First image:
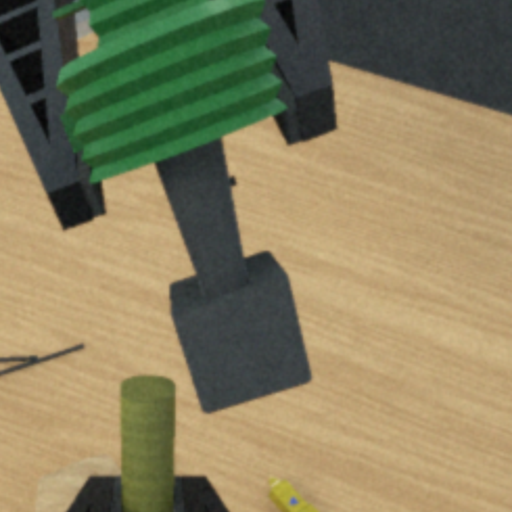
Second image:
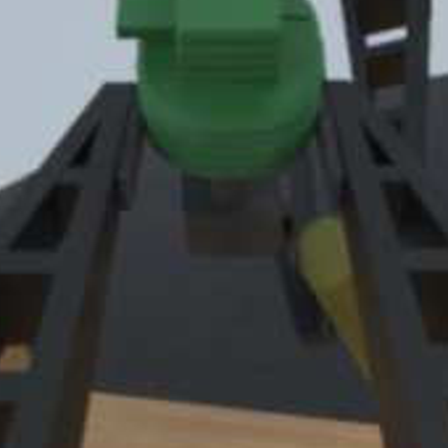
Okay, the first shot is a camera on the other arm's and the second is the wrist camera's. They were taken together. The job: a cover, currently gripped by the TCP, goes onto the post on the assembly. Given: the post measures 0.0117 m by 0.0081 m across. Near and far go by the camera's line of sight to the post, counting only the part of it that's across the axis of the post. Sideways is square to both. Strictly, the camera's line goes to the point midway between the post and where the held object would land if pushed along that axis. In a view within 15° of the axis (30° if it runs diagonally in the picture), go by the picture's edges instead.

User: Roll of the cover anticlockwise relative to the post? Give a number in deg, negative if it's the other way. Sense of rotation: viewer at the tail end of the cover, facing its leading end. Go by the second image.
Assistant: -1
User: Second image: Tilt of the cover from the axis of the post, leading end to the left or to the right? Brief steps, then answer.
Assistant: Leading end at (230, 207)
30 mm back along its center line: (229, 89)
If it were straight, that would be at (155, 97)
The difference has a component of 67.4 px to the right
At about 7.63 px/mm, that's 67.4 / 7.63 = 8.8 mm
Its tail end leans asin(8.8 / 30) = 17° that way, so its leading end points to the left
So: left
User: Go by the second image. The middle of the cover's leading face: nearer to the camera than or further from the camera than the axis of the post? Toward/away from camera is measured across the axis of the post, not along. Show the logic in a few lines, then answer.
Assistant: The second image: leading end at (230, 207), post at (325, 251)
The first image: leading end at (249, 375), post at (147, 388)
Let g be the gap along the axis, d the offset away from the second image's camera, and s the offset to the right in the second image
s ≈ -9.1 mm
In the second image it looks 13.0 mm out along the axis: 0.5 g + 0.86 d + 0.06 s = 13.0
In the first image it looks 1.7 mm out along the axis: 0.94 g - 0.32 d - 0.15 s = 1.7
Solving: g = 4.8 mm, d = 13.0 mm
So: further
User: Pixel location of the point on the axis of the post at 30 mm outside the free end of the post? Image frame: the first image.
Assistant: (147, 161)
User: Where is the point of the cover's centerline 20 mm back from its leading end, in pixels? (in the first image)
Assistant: (207, 223)
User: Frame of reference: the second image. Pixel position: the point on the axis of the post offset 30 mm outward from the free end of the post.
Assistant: (267, 145)
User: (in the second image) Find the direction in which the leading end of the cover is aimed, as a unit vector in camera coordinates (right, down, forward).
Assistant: [0.01, 0.60, 0.80]
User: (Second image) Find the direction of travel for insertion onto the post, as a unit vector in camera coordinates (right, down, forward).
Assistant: [0.34, 0.56, 0.75]
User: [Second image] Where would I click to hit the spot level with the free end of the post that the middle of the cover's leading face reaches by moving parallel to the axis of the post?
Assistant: (240, 222)
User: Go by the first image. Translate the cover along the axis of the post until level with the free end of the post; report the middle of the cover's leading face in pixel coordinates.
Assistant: (247, 409)
